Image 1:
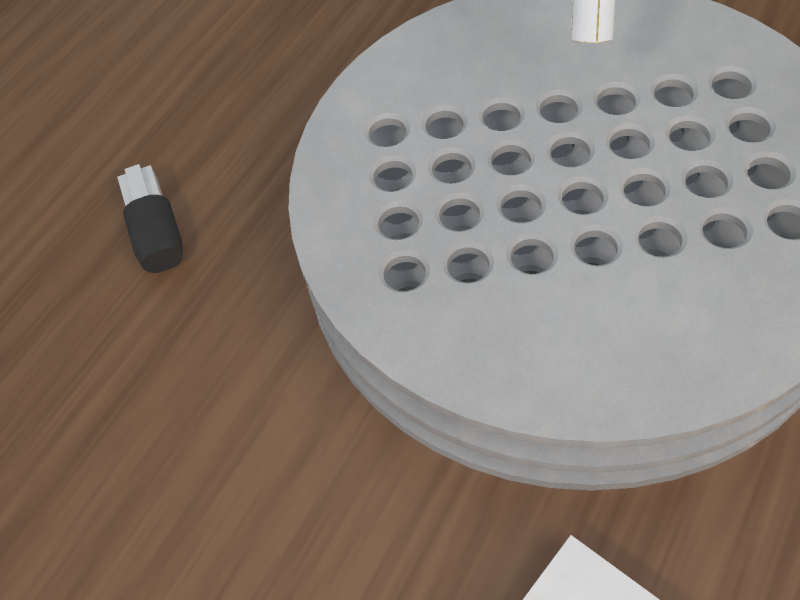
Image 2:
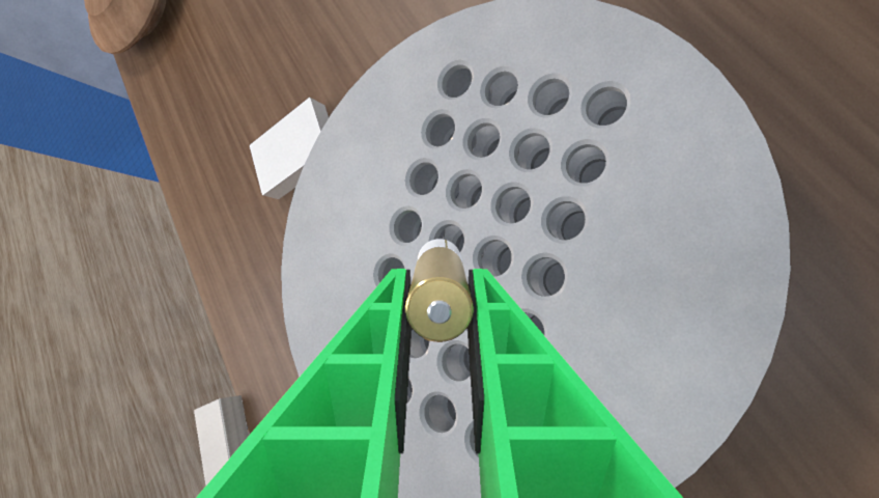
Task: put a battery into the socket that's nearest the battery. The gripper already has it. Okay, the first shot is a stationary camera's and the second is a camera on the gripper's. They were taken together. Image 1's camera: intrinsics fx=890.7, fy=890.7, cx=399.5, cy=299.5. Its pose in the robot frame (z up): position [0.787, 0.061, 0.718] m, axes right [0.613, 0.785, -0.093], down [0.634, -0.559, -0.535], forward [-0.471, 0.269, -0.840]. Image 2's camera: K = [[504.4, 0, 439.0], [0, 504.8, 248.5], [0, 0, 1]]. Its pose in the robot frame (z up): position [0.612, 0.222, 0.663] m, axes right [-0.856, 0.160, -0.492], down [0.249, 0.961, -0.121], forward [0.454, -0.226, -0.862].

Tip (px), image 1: (591, 40)
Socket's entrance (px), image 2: (492, 257)
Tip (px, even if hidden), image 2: (439, 260)
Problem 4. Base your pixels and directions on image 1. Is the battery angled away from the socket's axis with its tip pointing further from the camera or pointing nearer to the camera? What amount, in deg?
Nearer, 33°
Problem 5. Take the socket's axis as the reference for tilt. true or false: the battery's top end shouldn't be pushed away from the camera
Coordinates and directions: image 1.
true
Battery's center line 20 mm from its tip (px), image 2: (439, 277)
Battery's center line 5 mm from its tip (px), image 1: (592, 19)
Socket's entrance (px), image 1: (570, 149)
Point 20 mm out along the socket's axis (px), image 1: (575, 98)
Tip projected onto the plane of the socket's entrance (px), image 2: (498, 272)
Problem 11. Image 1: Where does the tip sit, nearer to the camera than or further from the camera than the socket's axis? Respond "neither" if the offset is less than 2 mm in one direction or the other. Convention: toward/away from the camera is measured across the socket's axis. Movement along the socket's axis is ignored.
Further
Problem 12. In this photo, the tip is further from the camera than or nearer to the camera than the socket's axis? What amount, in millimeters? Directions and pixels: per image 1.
Further, 4.4 mm
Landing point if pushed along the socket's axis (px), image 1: (580, 138)
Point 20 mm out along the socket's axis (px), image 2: (463, 249)
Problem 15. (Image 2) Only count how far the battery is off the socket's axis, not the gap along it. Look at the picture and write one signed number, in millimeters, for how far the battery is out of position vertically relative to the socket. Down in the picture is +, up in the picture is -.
+4.0 mm
